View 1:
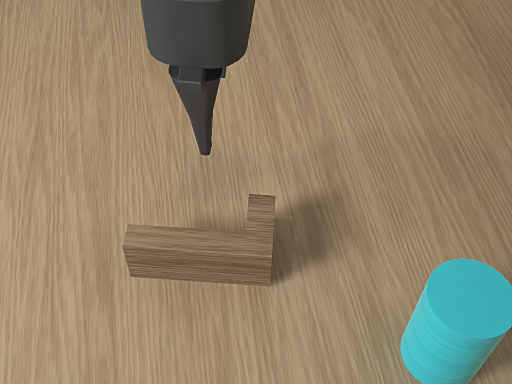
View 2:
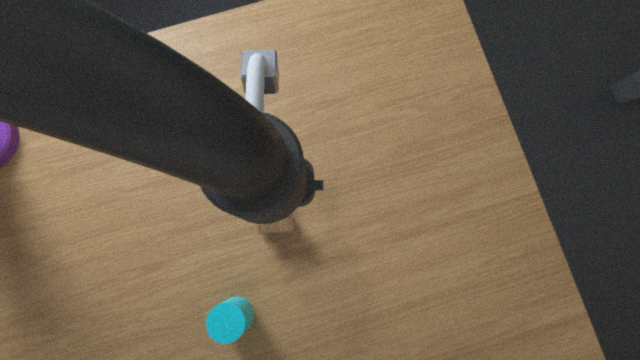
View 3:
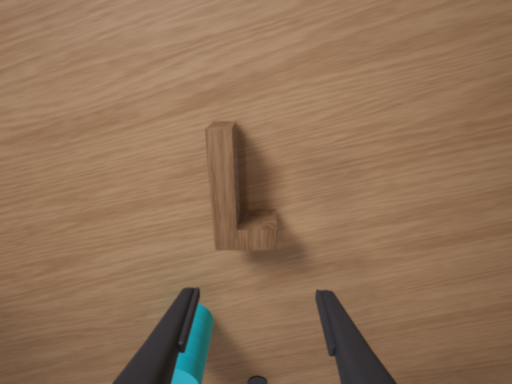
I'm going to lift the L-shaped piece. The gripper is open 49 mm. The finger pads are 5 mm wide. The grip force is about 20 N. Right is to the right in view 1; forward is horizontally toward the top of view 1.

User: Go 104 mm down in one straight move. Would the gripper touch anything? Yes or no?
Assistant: Yes
